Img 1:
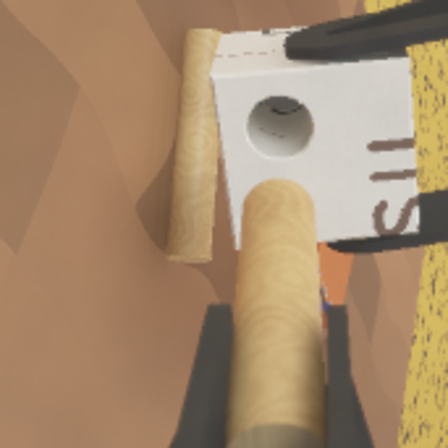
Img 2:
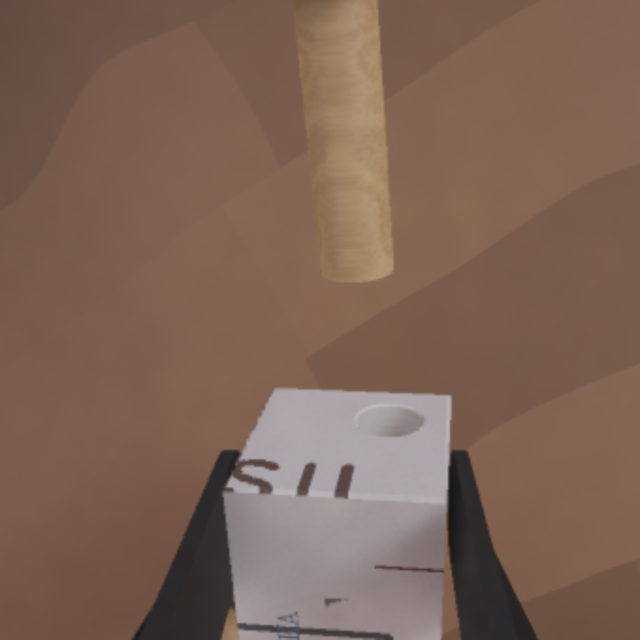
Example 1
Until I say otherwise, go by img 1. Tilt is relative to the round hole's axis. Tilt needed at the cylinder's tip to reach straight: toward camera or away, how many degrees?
Away, 4°
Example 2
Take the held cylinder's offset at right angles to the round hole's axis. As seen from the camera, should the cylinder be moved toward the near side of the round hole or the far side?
near
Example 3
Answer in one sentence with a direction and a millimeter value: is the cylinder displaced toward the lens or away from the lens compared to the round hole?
It is displaced 5 mm away from the lens.
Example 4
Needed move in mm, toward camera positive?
5 mm
